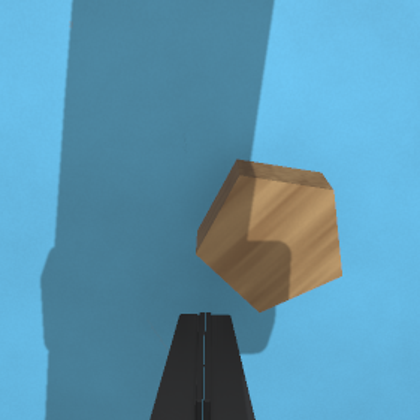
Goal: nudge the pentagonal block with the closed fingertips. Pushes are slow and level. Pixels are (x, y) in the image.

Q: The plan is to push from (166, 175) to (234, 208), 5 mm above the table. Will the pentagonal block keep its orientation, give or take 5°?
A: Yes.
